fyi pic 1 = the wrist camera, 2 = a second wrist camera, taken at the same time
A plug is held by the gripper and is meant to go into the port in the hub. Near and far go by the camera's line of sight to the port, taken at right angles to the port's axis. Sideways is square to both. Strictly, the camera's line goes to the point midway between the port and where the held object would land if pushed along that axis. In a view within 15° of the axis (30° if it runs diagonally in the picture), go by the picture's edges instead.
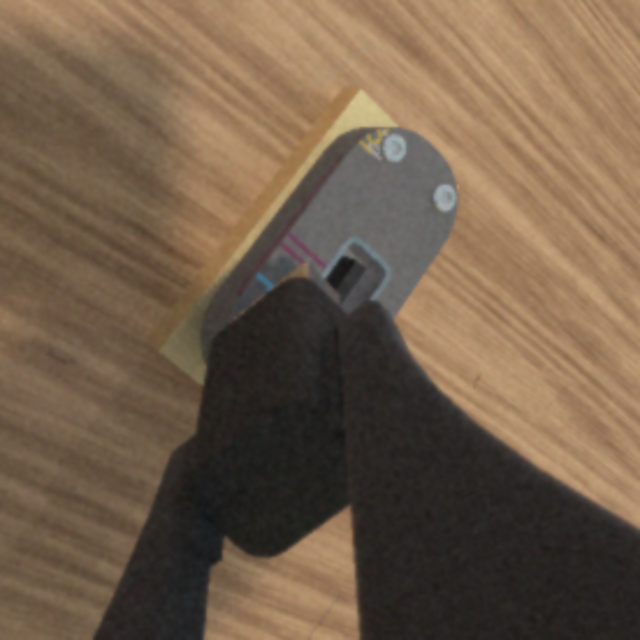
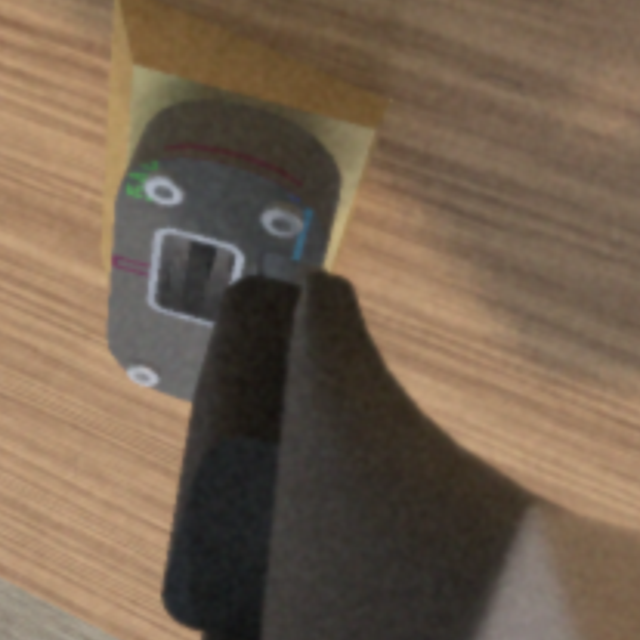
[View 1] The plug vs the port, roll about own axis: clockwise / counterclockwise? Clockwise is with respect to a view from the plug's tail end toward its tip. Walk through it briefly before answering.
Across its tip, its midline runs from (245, 341) to (324, 278)
Matched to the port, that would run from (248, 343) to (322, 276)
So it's rolled about 4° clockwise
=> Clockwise
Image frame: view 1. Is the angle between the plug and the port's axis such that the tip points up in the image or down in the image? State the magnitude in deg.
Up, 26 degrees
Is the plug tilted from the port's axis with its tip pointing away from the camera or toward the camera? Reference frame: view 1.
Away
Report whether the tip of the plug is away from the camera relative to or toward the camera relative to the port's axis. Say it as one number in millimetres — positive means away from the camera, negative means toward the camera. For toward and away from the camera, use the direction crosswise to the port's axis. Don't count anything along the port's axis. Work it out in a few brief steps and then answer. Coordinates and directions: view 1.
View 1: tip at (284, 310), port at (342, 296)
View 2: tip at (276, 320), port at (193, 279)
Let g be the gap along the axis, d the offset away from view 1's camera, and s the offset downward in view 1
s ≈ 5.4 mm
In view 1 it looks -6.8 mm out along the axis: 0.51 g + 0.86 d - 0.04 s = -6.8
In view 2 it looks 1.3 mm out along the axis: 0.84 g + 0.17 d - 0.51 s = 1.3
Solving: g = 7.2 mm, d = -12.0 mm
=> -12.0
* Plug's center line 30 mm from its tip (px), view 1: (282, 461)
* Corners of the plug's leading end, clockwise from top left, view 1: (227, 322), (306, 259), (342, 297), (264, 359)
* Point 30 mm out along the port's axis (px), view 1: (460, 346)
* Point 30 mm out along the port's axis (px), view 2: (105, 541)
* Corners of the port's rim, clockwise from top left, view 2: (163, 230), (237, 250), (222, 324), (154, 305)
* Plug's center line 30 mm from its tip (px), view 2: (267, 521)
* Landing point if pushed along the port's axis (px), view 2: (290, 264)
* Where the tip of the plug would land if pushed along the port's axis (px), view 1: (264, 299)
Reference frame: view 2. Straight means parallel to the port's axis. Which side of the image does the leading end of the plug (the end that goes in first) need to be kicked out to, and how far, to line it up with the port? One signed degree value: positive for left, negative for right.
-5°
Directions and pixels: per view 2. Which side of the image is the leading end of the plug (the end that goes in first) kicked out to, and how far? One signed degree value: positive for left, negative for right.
5°
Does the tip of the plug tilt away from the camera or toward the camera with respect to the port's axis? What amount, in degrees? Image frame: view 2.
Away, 29 degrees
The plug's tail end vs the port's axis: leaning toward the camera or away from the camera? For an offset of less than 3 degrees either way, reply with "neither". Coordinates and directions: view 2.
Toward
